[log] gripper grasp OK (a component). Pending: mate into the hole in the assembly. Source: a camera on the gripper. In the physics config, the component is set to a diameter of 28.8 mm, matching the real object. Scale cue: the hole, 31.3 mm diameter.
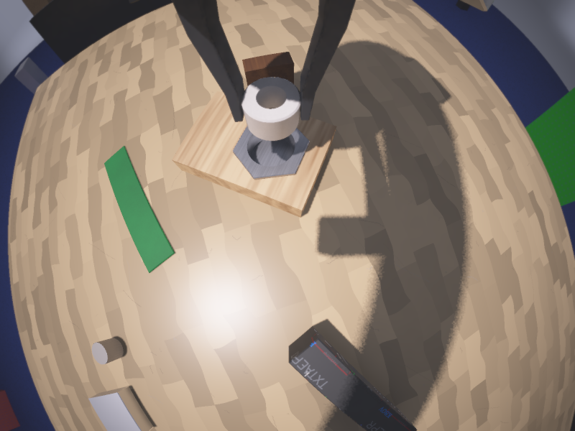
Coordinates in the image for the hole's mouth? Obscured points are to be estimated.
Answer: (270, 145)
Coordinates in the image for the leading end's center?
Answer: (272, 118)
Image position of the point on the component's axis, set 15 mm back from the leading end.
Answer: (271, 101)
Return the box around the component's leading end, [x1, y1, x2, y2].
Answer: [246, 97, 298, 140]
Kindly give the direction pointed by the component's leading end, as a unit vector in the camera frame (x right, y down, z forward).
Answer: [-0.02, 0.15, 0.99]
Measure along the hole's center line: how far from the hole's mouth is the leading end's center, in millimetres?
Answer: 28.1 mm
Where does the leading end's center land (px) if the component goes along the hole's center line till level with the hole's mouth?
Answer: (275, 144)
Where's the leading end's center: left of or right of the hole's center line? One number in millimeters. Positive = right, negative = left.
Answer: 2.8
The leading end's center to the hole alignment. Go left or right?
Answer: left
